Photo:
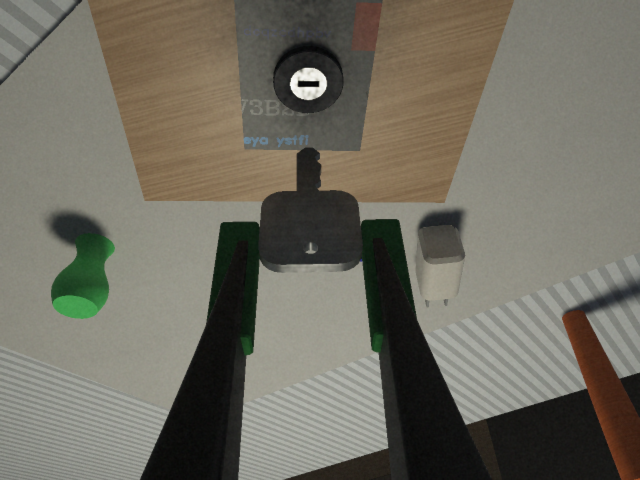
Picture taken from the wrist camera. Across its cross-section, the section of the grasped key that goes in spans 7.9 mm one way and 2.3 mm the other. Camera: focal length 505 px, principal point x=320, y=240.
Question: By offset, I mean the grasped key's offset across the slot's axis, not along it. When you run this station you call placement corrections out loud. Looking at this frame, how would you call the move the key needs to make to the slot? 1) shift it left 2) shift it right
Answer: 2
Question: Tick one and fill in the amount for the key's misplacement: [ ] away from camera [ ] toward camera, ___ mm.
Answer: Toward camera, 3.1 mm
